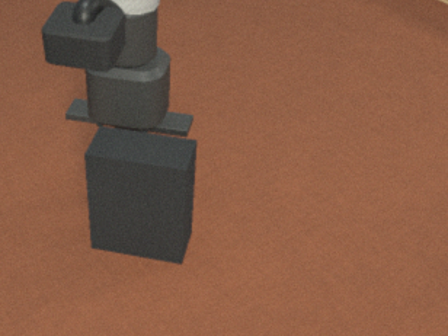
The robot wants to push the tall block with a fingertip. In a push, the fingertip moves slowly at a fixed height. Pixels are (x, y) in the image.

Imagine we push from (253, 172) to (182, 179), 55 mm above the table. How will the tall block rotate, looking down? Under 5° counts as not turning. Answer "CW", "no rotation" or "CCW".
no rotation
